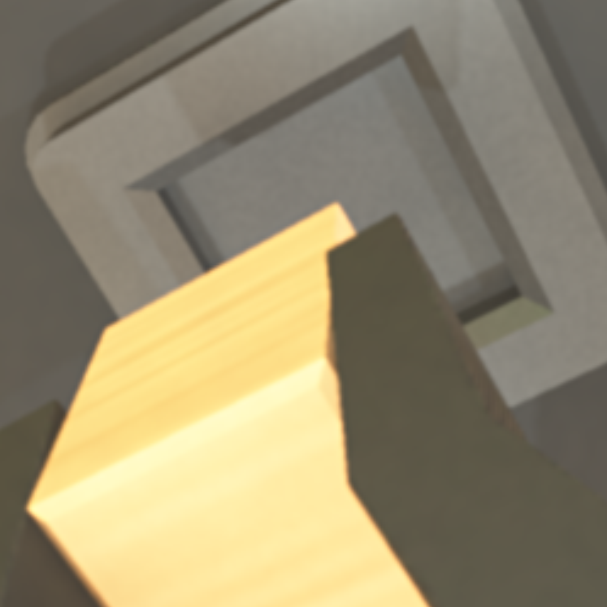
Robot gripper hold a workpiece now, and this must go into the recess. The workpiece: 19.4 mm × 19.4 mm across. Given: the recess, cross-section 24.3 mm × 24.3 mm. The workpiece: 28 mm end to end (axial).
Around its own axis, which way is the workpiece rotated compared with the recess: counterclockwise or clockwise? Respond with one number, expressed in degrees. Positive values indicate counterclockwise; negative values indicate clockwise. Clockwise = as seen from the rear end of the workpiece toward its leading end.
+1
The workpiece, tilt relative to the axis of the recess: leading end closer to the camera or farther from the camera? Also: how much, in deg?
2° closer
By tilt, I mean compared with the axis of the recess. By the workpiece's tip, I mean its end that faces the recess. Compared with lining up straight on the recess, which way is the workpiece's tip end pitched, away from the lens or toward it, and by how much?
Toward the lens, 2°
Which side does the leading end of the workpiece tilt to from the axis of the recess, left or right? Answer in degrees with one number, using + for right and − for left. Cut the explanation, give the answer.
+1
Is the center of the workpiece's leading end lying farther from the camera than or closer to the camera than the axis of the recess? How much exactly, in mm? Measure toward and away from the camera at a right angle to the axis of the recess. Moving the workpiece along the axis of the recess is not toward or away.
2 mm farther
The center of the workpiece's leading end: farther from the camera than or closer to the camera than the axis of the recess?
Farther
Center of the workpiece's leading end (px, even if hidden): (287, 371)
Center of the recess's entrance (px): (340, 251)
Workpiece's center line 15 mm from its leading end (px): (274, 467)
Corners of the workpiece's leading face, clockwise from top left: (125, 328), (332, 215), (447, 413), (246, 509)
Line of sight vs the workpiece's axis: 25°
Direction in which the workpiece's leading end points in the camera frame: [0.08, -0.49, 0.87]
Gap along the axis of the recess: 23 mm
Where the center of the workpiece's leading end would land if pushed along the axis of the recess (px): (296, 272)
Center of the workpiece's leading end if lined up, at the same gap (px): (339, 346)
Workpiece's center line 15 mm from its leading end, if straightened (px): (278, 459)
